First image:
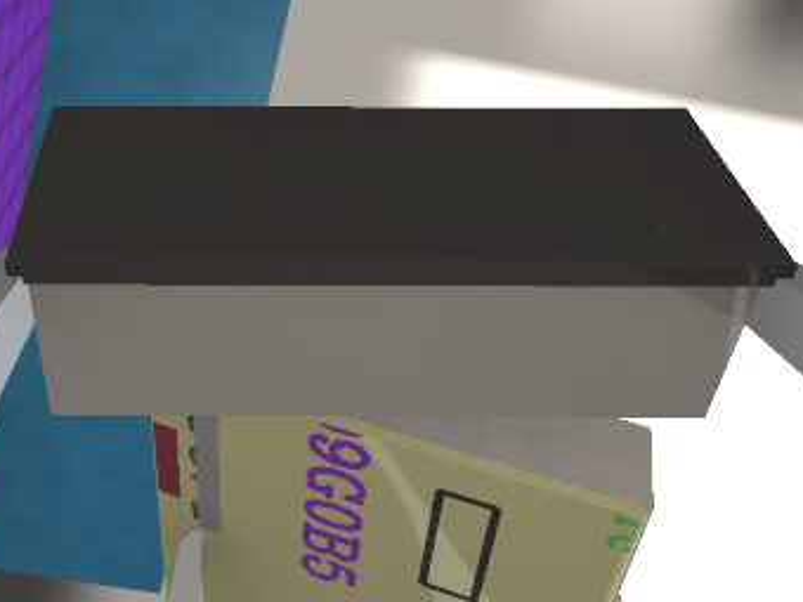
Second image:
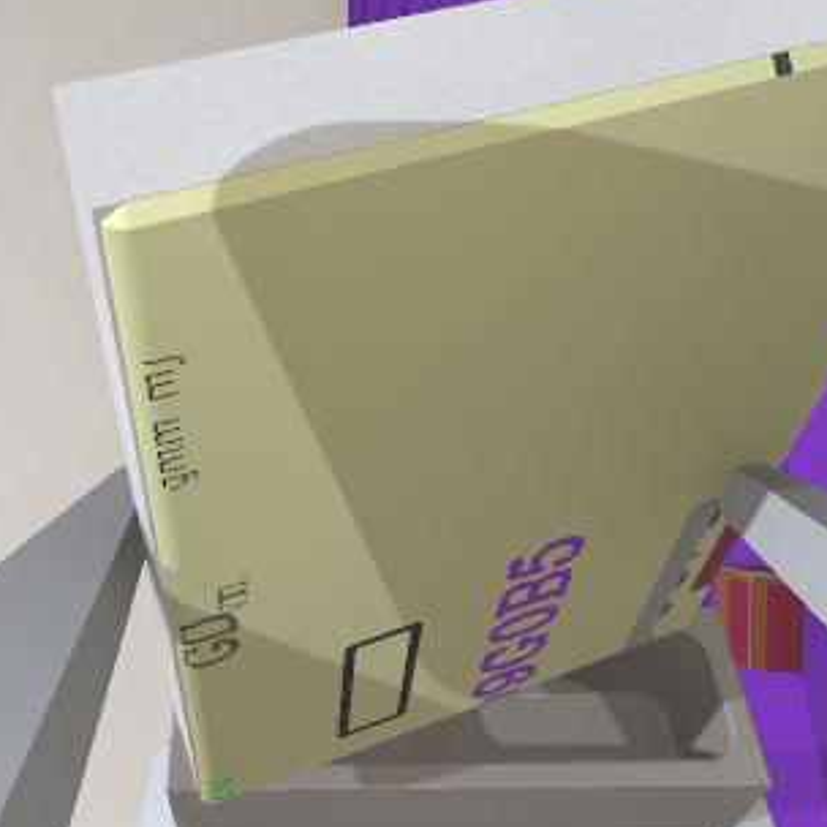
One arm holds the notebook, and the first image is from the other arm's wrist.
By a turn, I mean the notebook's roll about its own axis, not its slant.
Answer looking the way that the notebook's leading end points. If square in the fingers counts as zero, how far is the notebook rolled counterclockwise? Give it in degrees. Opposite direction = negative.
19

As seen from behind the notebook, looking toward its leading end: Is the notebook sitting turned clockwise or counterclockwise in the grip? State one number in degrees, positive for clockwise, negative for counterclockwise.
-19

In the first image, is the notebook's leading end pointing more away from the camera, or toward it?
toward

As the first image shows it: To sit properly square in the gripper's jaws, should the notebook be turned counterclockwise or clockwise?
counterclockwise
